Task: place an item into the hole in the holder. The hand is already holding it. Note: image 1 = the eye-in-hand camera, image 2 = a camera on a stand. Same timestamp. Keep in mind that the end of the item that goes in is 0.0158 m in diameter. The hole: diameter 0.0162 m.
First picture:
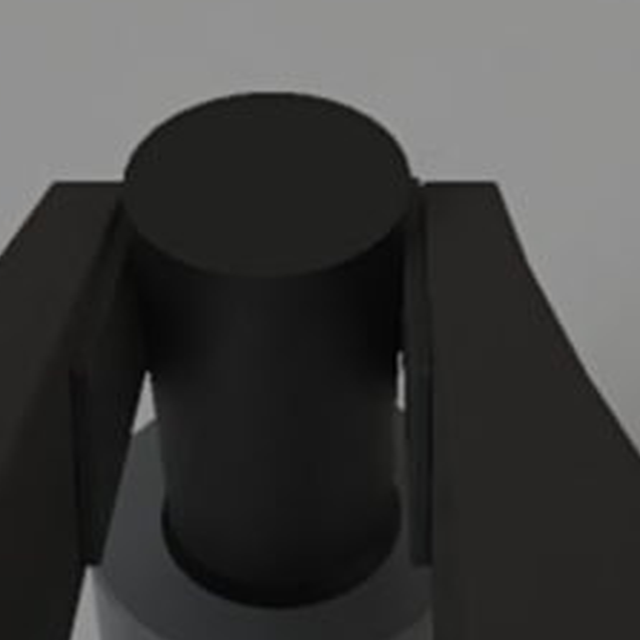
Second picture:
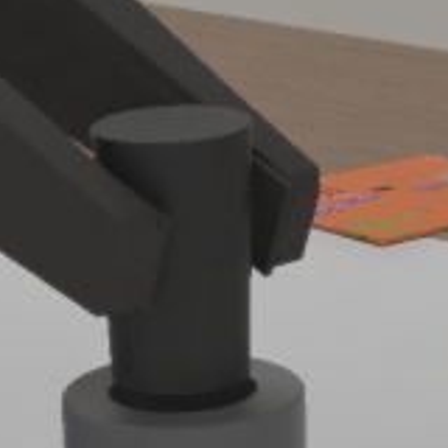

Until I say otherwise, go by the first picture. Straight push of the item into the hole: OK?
Yes. It's lined up and straight, so guide it straight in.
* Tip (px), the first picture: (280, 497)
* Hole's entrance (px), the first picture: (281, 513)
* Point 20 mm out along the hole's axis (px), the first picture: (272, 296)
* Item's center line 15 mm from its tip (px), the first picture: (273, 335)
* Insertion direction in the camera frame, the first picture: [0.00, 0.75, 0.66]
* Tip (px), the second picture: (181, 372)
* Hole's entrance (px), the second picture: (182, 388)
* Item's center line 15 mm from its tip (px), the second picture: (175, 239)
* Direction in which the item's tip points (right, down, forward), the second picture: [0.09, 0.94, 0.33]
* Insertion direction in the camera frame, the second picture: [0.09, 0.94, 0.33]
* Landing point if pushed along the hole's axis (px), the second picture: (181, 388)
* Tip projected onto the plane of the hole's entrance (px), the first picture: (280, 514)
